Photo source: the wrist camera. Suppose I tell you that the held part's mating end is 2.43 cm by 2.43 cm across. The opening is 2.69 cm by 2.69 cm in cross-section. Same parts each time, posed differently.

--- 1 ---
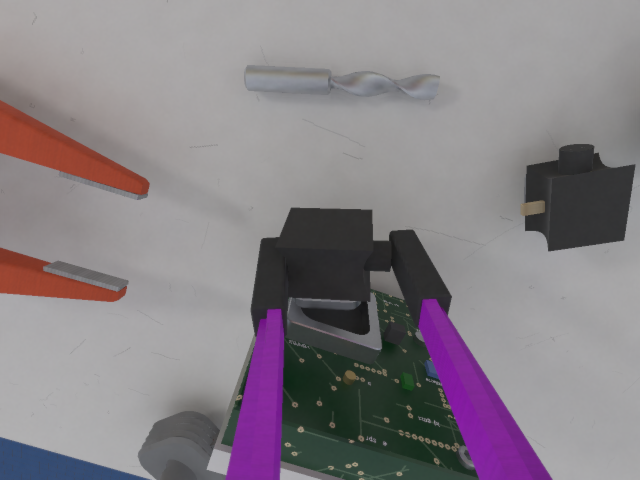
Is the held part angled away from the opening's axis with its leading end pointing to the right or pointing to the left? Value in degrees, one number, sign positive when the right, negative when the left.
+19
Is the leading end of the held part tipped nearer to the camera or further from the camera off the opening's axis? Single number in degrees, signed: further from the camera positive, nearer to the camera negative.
+11
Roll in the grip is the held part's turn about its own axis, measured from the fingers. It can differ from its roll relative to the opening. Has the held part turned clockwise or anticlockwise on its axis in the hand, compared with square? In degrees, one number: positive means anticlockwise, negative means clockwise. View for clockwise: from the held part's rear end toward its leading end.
-10
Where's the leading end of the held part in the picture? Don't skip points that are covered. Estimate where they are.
(328, 288)
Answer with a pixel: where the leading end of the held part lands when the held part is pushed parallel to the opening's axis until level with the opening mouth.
(323, 299)

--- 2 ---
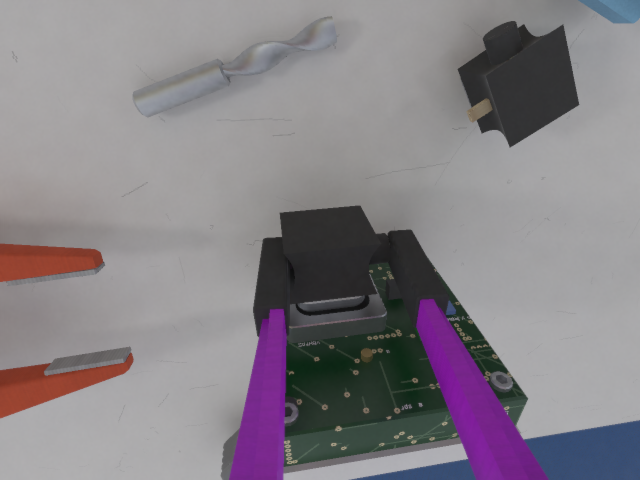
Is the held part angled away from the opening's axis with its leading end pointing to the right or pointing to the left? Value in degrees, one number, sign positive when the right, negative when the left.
0
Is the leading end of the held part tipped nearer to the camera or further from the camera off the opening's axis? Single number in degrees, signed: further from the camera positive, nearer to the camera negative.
0
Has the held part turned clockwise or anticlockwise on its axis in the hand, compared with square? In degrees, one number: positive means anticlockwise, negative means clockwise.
+5
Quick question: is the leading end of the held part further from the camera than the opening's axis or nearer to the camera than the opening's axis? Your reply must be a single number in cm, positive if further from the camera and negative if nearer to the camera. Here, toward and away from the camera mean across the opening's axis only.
0.00
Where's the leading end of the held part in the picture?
(327, 288)
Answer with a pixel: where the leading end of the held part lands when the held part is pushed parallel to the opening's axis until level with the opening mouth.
(327, 288)

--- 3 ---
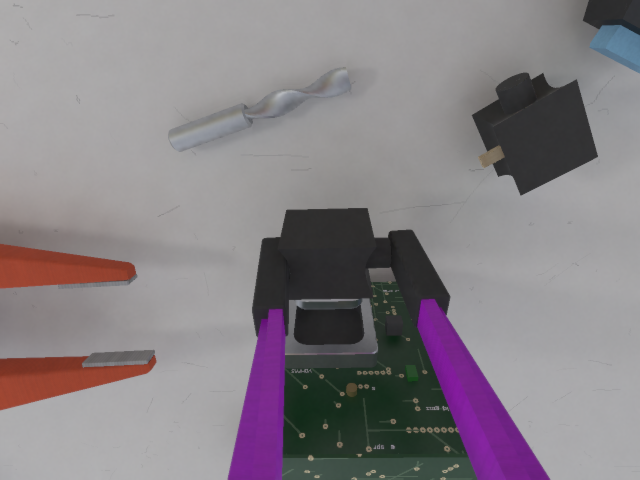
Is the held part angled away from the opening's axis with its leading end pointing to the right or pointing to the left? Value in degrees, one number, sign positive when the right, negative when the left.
0
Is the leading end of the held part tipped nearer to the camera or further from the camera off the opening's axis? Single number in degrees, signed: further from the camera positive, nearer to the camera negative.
0
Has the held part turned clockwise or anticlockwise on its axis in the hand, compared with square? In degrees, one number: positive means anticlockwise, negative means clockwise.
-4
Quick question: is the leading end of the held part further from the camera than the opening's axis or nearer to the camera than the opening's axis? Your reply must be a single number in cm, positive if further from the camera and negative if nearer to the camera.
0.00
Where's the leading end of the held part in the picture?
(328, 288)
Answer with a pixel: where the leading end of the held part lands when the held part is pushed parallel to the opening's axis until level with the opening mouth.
(329, 318)

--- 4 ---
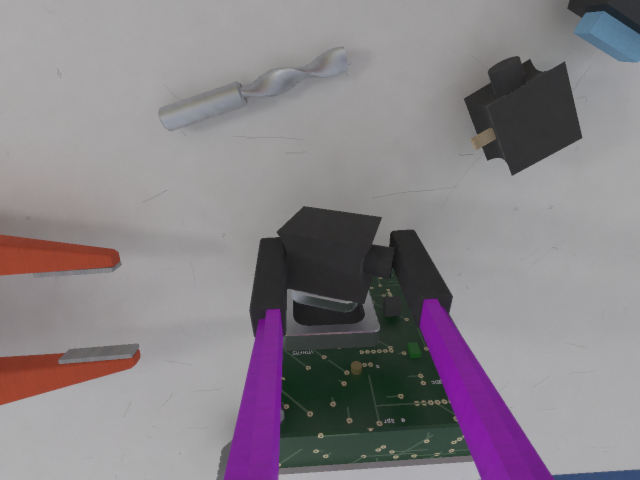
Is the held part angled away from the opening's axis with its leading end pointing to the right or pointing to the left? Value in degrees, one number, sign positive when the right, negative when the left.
-3
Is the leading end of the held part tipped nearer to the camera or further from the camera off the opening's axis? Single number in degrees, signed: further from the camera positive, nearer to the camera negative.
-5
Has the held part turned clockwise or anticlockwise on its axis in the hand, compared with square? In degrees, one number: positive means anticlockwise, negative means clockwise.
-20
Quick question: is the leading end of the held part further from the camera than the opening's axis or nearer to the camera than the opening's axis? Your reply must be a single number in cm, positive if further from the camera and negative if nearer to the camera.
-0.38
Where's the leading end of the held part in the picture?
(328, 290)
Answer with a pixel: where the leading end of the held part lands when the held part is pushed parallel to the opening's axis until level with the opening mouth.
(328, 307)

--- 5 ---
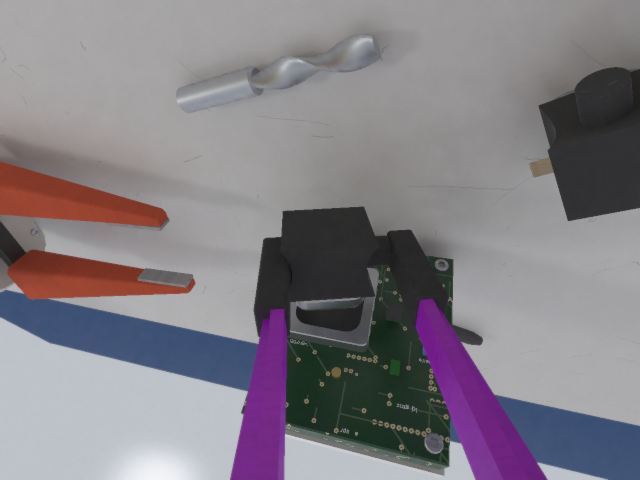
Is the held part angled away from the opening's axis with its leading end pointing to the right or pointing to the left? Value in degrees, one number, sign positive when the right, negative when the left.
-5
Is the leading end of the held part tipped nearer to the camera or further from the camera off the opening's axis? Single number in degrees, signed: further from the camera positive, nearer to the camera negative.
-21
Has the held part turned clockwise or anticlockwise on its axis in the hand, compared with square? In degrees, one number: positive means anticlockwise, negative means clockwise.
0
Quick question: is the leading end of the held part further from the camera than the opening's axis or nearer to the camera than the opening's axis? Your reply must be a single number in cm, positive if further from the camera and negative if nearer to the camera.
-0.37
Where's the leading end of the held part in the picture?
(327, 288)
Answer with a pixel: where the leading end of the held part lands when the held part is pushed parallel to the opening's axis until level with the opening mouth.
(330, 306)

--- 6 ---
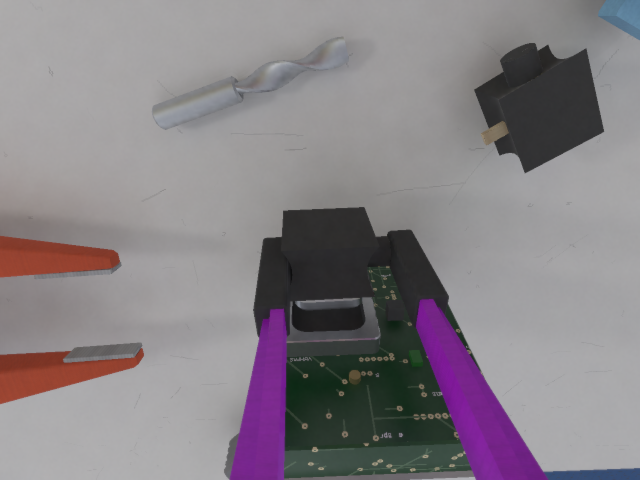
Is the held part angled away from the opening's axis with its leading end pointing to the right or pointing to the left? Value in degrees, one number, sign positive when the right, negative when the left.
-1
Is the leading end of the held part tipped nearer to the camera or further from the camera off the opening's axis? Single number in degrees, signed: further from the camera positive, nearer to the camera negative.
0
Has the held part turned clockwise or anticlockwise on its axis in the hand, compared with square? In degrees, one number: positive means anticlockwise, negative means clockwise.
0
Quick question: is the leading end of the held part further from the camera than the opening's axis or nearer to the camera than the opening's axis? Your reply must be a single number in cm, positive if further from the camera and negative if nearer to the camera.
+0.24
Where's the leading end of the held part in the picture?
(327, 288)
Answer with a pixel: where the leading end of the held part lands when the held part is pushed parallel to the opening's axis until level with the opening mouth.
(327, 300)

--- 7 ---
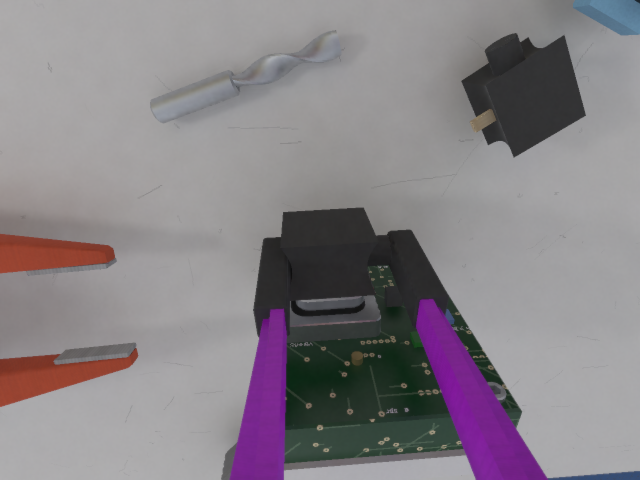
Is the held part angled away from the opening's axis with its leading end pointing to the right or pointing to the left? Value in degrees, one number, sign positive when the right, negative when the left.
0
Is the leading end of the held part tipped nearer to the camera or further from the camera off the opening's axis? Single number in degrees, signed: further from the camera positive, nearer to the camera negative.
0
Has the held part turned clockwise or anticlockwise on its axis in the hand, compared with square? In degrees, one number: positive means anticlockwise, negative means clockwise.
0
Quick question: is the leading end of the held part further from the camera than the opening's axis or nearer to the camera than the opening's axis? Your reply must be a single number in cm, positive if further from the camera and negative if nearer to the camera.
-0.10
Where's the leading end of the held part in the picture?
(328, 289)
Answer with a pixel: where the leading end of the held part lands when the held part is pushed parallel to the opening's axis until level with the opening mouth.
(328, 293)

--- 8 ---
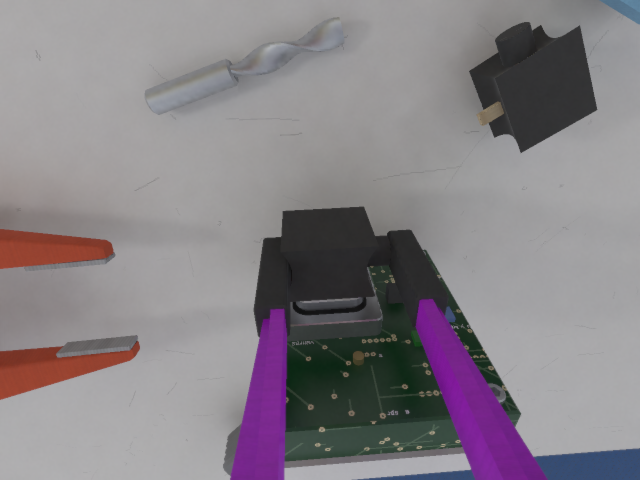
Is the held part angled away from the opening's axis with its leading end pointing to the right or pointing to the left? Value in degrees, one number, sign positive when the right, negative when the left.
0
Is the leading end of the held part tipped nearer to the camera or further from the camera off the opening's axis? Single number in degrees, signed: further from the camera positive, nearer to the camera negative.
0
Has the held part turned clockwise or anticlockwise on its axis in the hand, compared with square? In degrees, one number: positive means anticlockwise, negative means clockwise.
0
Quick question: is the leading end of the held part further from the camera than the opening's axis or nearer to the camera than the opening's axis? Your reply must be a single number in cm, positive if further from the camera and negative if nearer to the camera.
0.00
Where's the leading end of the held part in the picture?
(327, 288)
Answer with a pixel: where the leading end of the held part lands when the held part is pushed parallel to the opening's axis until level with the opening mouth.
(327, 289)
